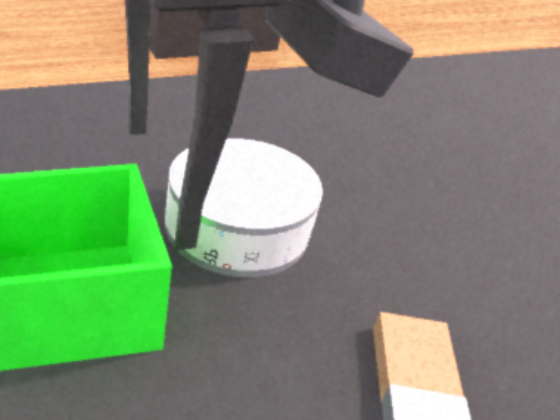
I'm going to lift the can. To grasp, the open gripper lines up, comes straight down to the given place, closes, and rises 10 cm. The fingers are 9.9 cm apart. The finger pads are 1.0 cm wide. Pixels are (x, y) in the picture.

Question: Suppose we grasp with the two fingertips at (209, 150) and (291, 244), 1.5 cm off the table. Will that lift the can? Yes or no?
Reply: No
